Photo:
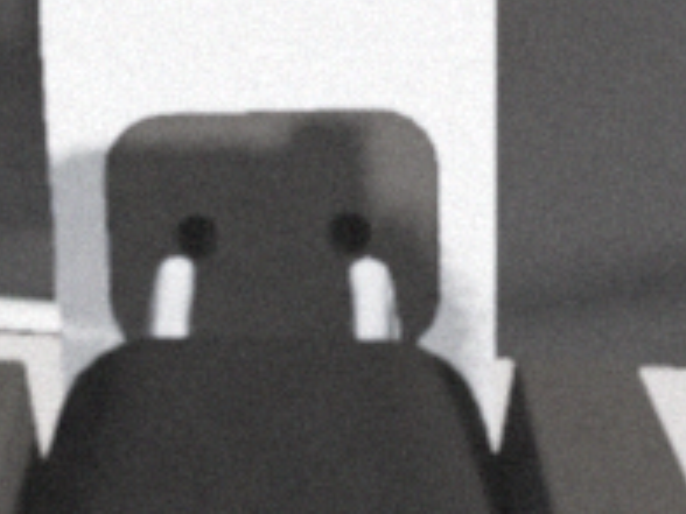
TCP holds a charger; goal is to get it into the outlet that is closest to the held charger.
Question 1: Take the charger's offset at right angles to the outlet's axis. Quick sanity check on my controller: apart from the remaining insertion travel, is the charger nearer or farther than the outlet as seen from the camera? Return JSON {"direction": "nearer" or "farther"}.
{"direction": "nearer"}

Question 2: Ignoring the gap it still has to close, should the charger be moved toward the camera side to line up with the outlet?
No

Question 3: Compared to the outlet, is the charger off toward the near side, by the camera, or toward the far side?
Toward the near side, 10.7 mm.

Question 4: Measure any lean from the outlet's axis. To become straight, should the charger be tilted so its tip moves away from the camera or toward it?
It should be tilted so its tip moves toward the camera.

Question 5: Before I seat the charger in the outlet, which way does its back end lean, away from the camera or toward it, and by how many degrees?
Toward the camera, by 4 degrees.

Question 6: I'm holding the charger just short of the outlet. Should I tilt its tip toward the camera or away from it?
Toward the camera.
